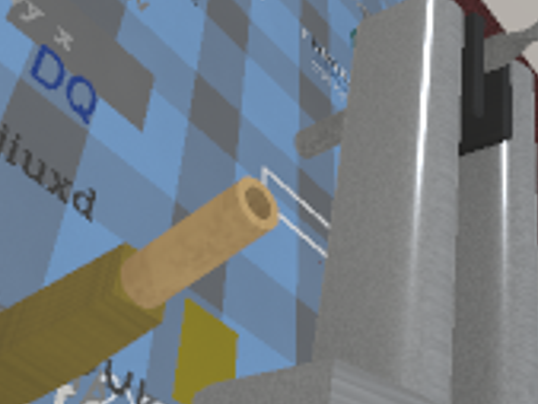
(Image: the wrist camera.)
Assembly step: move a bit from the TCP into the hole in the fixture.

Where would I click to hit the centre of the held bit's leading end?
(302, 146)
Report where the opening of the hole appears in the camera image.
(258, 202)
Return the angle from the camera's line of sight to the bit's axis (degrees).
54 degrees
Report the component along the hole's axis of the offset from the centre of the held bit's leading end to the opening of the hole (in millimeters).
10 mm
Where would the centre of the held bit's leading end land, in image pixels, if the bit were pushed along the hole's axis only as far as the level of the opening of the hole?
(251, 181)
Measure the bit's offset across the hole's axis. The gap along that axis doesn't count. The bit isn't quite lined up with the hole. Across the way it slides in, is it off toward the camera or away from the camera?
away
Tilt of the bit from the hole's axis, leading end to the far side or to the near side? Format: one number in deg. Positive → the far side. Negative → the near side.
8
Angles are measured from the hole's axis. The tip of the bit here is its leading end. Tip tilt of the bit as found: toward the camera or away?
As found, the tip is tilted 8° away from the camera.
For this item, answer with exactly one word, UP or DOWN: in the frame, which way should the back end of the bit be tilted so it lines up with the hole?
UP
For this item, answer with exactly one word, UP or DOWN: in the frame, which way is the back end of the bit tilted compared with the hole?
DOWN
